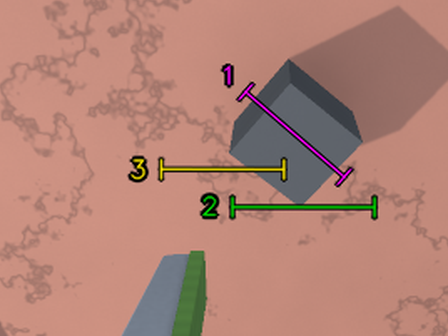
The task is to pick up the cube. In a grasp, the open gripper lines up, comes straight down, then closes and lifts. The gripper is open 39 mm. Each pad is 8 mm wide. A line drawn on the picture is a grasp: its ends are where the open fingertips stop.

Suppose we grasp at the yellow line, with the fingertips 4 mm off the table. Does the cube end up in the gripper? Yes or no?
No
